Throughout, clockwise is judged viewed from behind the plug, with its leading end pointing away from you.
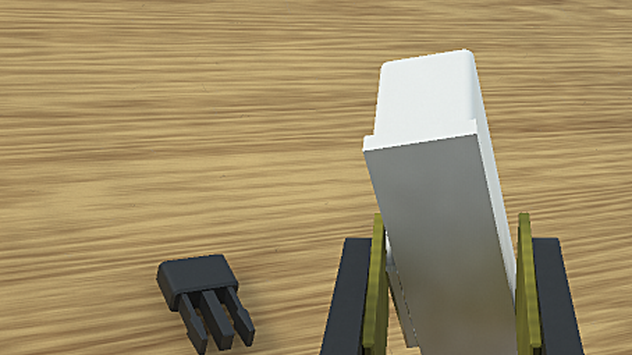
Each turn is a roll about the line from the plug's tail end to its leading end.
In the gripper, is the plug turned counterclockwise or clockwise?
counterclockwise
